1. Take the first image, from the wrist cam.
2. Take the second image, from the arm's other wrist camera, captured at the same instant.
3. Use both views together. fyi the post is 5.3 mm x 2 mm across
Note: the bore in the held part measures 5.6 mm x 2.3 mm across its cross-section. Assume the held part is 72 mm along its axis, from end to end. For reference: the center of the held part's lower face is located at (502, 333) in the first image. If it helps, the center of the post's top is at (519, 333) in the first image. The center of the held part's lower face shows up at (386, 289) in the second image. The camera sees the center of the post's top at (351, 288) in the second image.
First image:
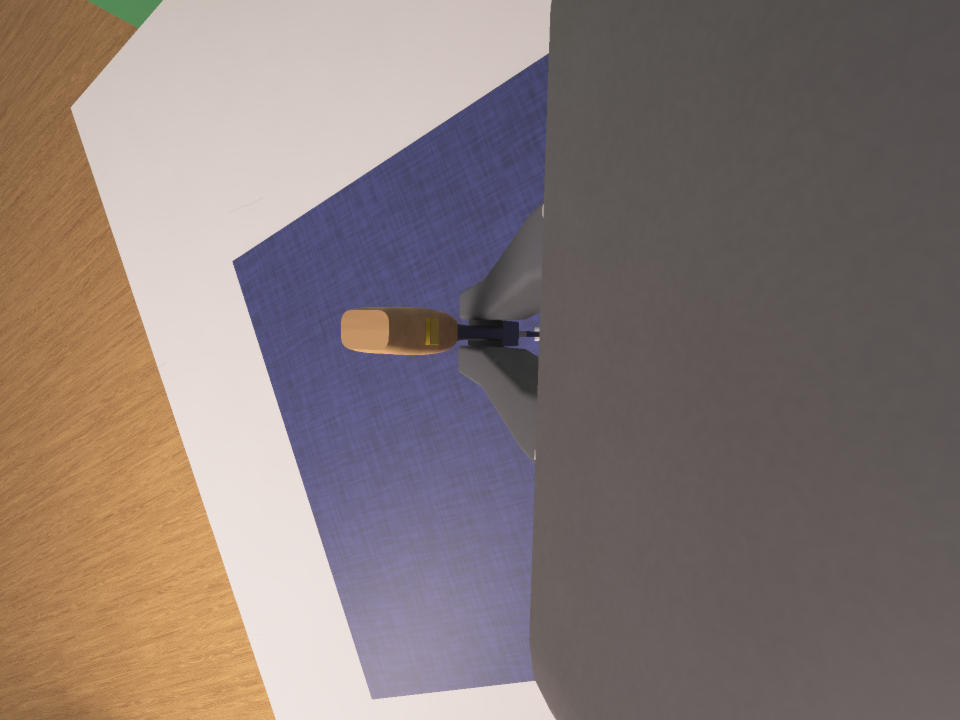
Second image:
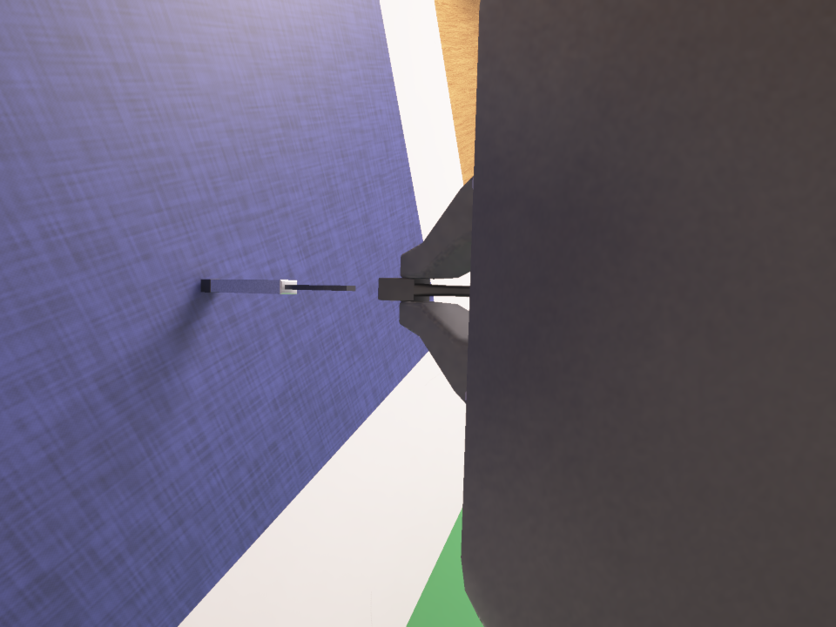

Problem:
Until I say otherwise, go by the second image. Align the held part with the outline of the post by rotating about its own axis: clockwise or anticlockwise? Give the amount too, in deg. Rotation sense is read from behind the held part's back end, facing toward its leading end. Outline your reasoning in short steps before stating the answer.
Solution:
Across its leading end, its midline runs from (386, 300) to (386, 278)
Matched to the post, that would run from (386, 300) to (386, 278)
So it's rolled about 0°
Answer: 0 deg
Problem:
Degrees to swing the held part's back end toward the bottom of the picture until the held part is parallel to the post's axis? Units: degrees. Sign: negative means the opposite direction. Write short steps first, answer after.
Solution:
Leading end at (386, 289)
30 mm back along its center line: (464, 291)
If it were straight, that would be at (464, 290)
The difference has a component of 0.7 px toward the bottom of the picture
At about 3.14 px/mm, that's 0.7 / 3.14 = 0.2 mm
Its back end leans asin(0.2 / 30) = 0° that way
Answer: 0
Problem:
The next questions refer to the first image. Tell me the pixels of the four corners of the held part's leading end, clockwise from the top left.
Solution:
(487, 321), (519, 321), (518, 346), (486, 345)
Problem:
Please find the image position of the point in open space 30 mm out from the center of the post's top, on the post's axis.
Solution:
(485, 333)
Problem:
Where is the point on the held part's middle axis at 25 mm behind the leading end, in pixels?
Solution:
(470, 332)
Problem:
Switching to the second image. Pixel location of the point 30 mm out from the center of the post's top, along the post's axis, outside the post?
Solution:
(421, 289)
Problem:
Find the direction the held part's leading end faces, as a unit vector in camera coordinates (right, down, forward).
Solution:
[-0.86, -0.05, 0.50]
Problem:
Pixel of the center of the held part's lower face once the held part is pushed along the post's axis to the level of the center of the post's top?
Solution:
(351, 288)
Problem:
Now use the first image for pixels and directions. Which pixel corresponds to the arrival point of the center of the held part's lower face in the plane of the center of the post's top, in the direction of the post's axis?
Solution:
(519, 333)
